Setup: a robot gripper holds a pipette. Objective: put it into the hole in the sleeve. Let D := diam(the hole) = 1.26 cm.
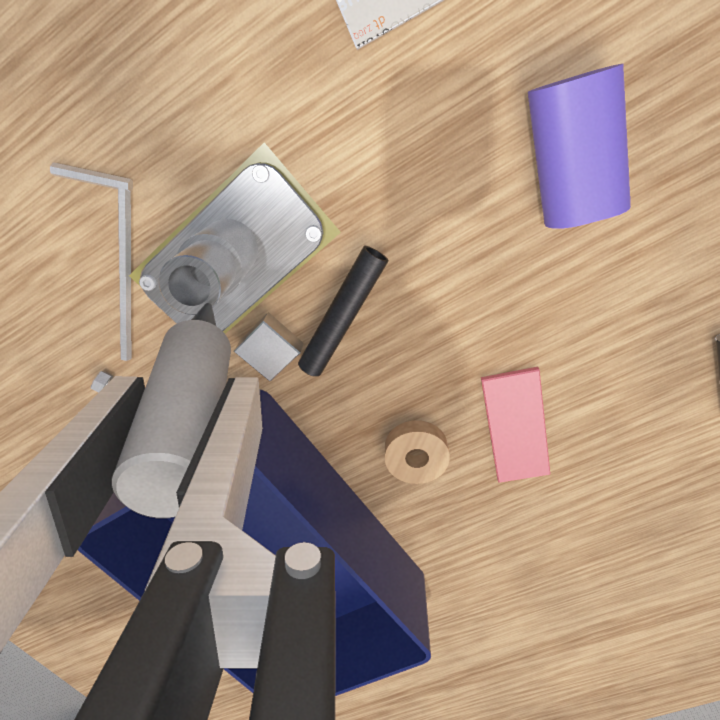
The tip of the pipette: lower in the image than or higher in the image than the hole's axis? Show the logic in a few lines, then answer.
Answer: Tip at [208, 306], hole at [189, 286]
Gap along the axis ≈ 2.4 mm
Pushed straight in, it lands at [210, 303]
Its miss has a component of 18.1 px down in the image
Scale that way ≈ 3.19 px/mm
Offset = 18.1 / 3.19 = 5.7 mm
Final answer: lower
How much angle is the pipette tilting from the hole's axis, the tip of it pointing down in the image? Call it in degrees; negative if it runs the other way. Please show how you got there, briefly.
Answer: Tip at [208, 306]
50 mm back along its center line: [180, 412]
If it were straight, that would be at [148, 379]
The difference has a component of 36.8 px down in the image
At about 4.11 px/mm, that's 36.8 / 4.11 = 9.0 mm
Its rear end leans asin(9.0 / 50) = 10° that way, so its tip points up in the image
Final answer: -10
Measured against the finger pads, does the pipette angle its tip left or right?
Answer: left
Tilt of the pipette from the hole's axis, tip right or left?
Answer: left
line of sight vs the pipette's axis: 29°
